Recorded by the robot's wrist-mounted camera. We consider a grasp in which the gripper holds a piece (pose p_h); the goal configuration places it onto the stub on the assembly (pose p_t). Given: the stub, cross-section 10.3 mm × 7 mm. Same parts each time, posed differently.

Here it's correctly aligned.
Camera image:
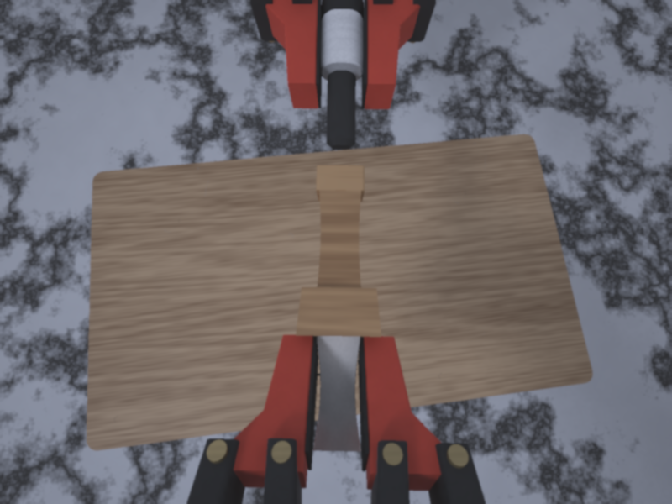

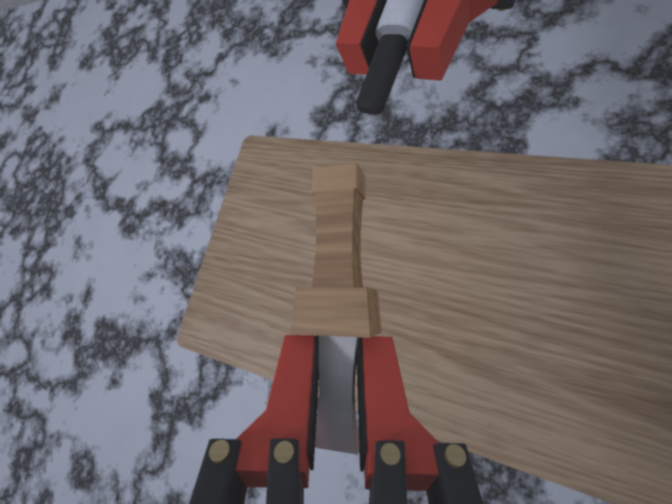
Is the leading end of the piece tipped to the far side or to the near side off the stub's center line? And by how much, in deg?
far side, 5°
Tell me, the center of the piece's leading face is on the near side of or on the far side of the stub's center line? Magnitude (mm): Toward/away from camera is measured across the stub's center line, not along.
far side, 3.8 mm
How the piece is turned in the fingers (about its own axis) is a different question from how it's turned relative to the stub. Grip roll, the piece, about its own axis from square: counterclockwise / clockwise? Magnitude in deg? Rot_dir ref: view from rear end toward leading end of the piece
counterclockwise, 18°
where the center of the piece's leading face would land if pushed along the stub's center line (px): [362, 114]

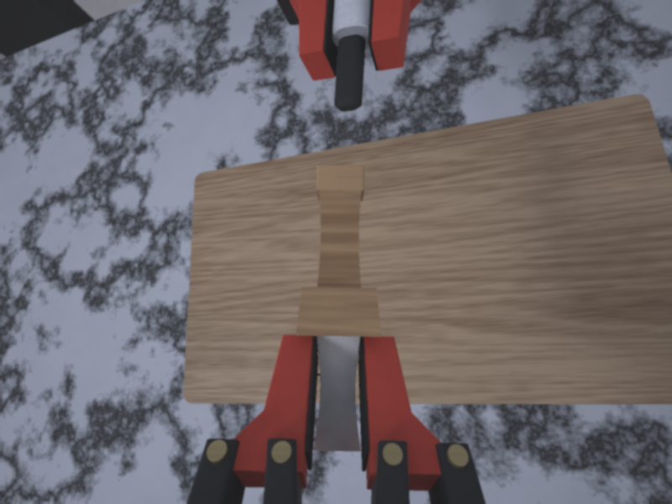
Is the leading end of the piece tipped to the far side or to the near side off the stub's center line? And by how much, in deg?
0°
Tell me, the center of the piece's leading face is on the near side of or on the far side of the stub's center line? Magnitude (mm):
near side, 1.7 mm
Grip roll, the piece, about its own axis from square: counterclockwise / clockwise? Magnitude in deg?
0°
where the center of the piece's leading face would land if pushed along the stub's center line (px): [344, 105]

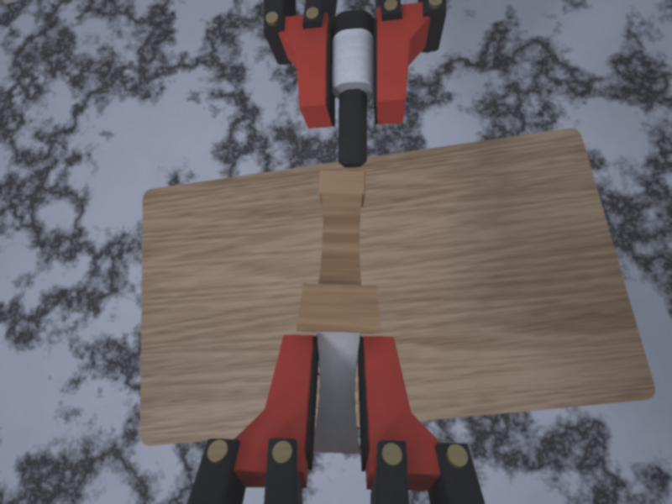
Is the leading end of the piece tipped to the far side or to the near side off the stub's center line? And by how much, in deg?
far side, 6°
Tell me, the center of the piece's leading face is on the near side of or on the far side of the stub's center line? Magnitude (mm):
far side, 3.5 mm
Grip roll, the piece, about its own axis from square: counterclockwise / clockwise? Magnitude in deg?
0°
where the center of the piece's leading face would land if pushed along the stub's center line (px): [342, 169]

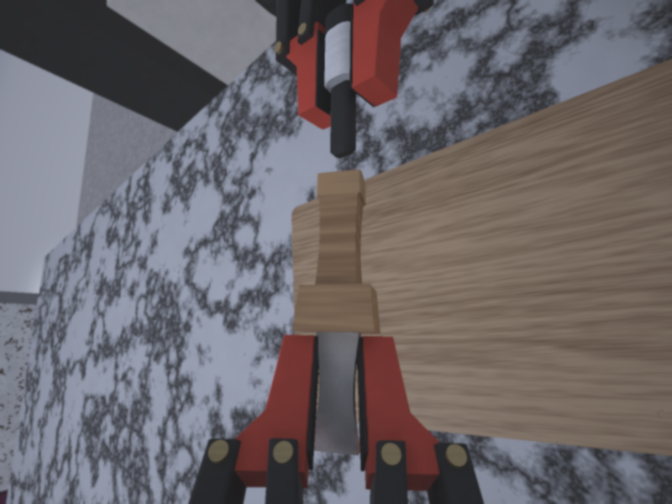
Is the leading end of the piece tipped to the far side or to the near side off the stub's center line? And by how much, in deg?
far side, 6°
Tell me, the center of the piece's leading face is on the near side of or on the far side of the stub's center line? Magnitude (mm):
0.0 mm
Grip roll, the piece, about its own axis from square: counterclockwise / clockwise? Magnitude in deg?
counterclockwise, 13°
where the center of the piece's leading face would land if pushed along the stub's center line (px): [342, 155]

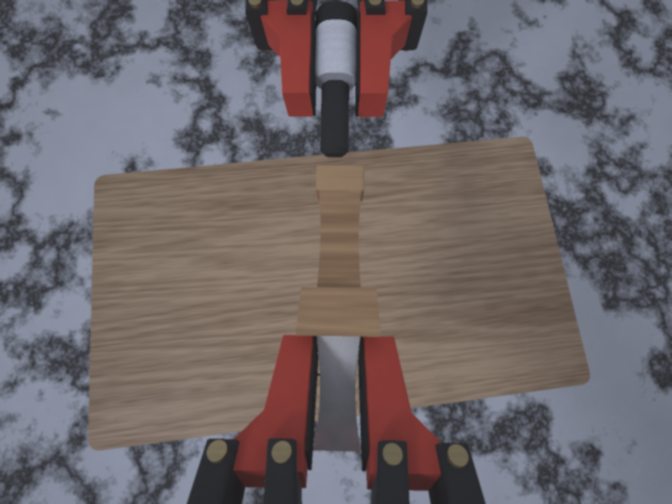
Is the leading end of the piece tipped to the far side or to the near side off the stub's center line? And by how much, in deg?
0°
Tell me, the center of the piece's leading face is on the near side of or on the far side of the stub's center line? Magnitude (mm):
near side, 2.8 mm
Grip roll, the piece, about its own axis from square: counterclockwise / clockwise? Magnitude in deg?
counterclockwise, 1°
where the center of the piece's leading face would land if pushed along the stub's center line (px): [340, 151]

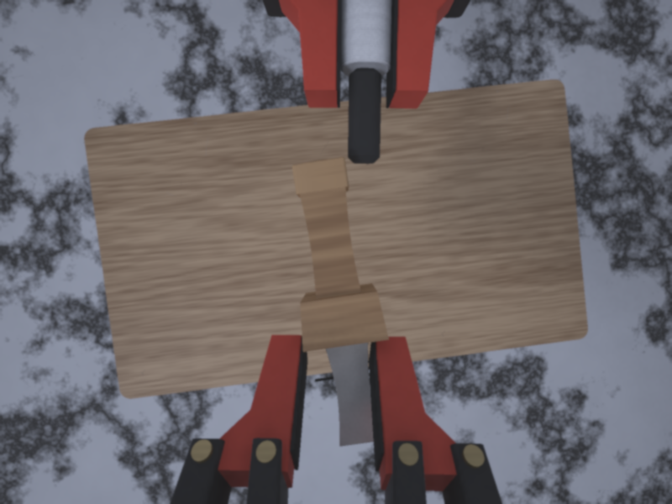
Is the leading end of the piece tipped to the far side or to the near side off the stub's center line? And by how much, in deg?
far side, 1°
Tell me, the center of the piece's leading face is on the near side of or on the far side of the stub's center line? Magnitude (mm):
near side, 3.6 mm
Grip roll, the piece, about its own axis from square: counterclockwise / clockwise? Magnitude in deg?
0°
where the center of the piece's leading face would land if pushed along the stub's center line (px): [319, 160]

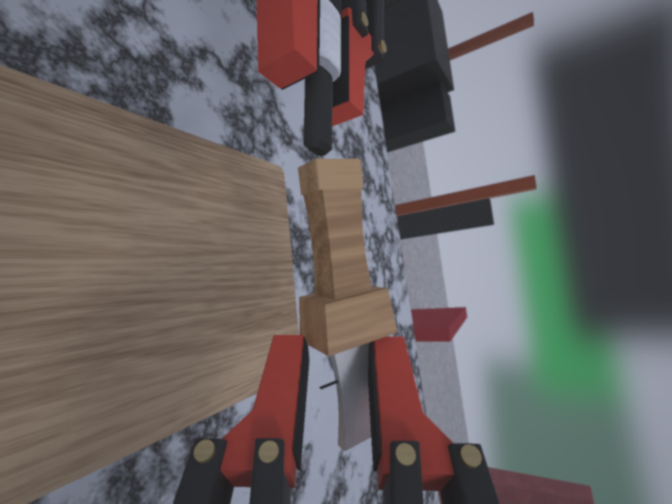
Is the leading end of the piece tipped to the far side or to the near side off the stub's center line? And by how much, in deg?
near side, 14°
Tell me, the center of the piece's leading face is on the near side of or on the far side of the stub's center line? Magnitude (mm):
near side, 2.6 mm
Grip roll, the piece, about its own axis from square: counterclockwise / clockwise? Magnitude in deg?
clockwise, 33°
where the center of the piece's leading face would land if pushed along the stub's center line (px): [328, 147]
